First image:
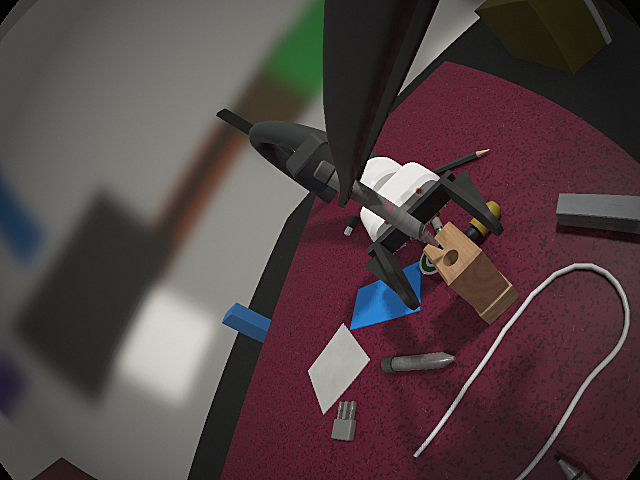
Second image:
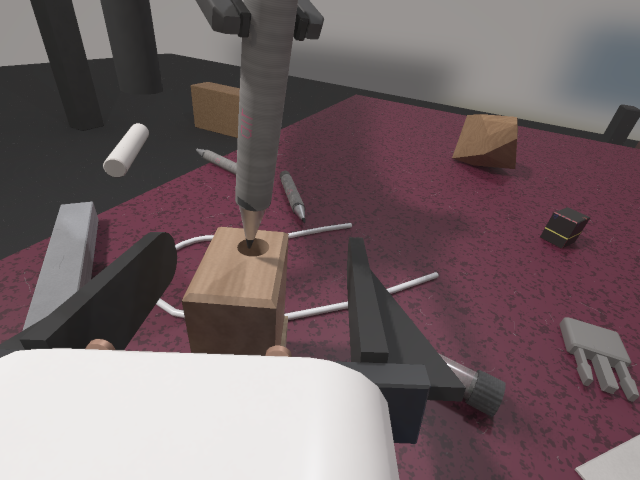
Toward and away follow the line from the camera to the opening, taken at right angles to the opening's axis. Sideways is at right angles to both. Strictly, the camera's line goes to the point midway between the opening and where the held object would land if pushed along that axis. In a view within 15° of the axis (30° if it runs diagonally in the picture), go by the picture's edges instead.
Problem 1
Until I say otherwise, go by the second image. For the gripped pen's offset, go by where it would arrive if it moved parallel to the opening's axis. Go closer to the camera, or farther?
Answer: Farther.

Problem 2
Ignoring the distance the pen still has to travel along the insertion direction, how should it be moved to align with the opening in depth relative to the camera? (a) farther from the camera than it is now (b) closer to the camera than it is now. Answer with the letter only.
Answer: a

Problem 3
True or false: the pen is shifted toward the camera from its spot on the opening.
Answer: True

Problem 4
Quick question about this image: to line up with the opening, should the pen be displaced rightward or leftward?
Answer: It should be displaced rightward.

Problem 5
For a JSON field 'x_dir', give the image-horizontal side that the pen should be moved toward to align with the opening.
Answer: right

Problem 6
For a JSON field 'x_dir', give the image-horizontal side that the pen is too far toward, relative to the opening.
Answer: left

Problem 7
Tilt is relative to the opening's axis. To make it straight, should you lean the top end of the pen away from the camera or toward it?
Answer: away

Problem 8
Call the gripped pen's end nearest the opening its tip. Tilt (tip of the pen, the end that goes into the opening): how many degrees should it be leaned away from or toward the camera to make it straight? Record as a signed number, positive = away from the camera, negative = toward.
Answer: -10°

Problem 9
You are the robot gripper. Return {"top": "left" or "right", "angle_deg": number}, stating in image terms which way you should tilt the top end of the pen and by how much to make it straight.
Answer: {"top": "left", "angle_deg": 4}

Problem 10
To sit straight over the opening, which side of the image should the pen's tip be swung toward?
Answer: Right
